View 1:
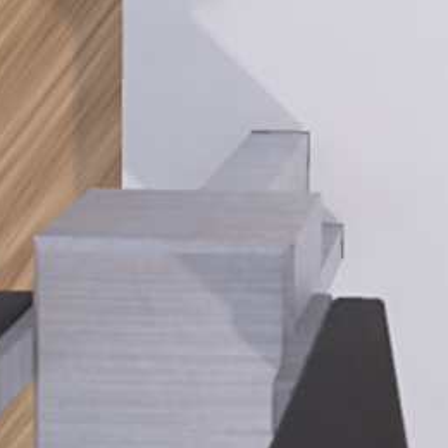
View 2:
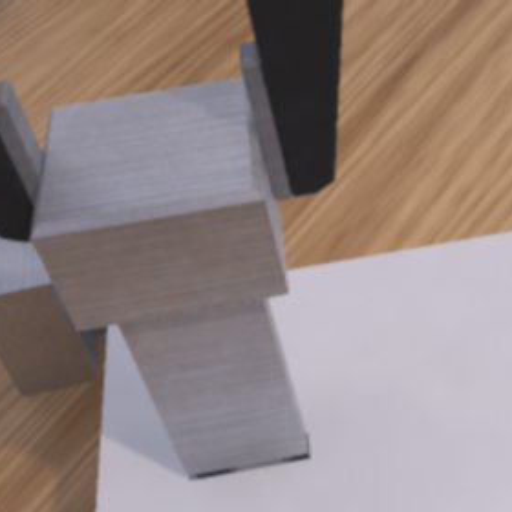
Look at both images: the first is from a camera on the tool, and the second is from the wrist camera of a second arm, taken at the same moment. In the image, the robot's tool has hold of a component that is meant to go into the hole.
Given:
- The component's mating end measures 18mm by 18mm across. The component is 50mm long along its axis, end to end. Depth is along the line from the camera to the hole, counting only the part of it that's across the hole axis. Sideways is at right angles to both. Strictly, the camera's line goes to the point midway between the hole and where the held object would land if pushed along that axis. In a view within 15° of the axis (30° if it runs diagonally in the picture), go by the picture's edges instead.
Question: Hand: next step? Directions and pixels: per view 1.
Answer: It's lined up and straight, so guide it straight in.
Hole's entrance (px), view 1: [280, 194]
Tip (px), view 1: [279, 194]
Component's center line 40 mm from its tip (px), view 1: [191, 327]
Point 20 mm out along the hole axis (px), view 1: [242, 250]
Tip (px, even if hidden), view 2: [246, 423]
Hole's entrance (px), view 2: [246, 424]
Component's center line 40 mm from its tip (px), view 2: [171, 212]
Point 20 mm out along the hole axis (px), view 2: [213, 331]
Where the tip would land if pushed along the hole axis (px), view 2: [246, 424]
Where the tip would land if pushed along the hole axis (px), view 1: [280, 194]
